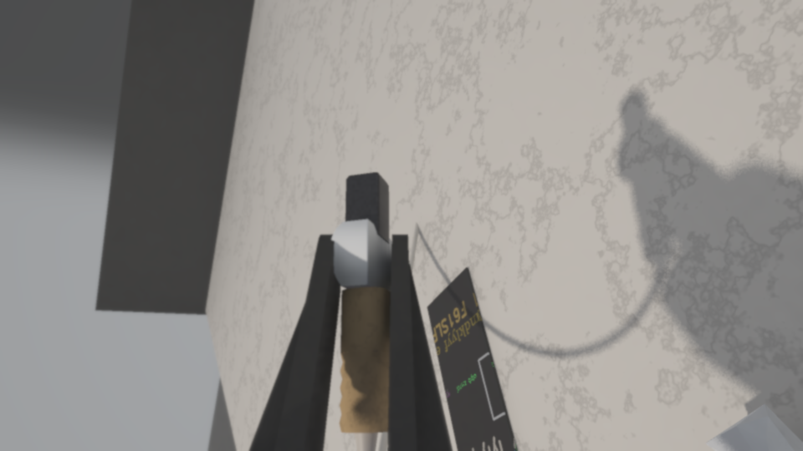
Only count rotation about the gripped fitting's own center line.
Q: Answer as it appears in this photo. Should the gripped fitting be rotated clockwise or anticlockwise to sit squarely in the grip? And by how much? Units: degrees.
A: Clockwise, 17°

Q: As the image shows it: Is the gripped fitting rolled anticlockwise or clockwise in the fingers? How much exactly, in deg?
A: Anticlockwise, 17°

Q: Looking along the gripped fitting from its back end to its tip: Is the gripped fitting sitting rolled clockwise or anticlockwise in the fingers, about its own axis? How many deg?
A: Anticlockwise, 17°

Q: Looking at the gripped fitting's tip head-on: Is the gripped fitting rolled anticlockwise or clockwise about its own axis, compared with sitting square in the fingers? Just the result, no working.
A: Clockwise
